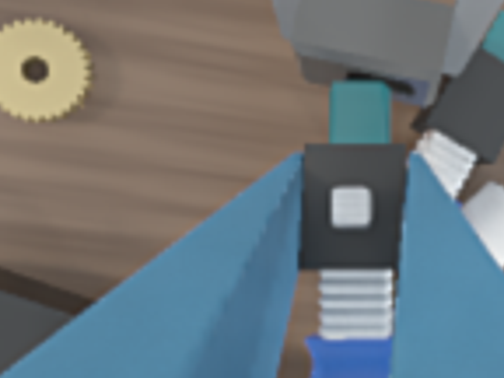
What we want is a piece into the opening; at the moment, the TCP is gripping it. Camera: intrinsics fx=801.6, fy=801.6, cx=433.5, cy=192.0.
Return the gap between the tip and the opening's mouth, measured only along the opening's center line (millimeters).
1.5 mm
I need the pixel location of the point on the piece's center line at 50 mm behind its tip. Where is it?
(356, 327)
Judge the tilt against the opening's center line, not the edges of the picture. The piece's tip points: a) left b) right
a
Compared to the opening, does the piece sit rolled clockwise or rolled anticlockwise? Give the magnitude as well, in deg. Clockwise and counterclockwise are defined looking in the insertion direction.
anticlockwise, 3°
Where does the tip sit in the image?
(359, 85)
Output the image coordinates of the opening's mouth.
(379, 83)
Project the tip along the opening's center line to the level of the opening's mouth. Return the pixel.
(360, 79)
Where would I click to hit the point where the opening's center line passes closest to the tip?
(378, 89)
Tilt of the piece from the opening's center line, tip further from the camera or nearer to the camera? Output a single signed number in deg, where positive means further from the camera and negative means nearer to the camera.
-2
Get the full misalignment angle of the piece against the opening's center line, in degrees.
11°
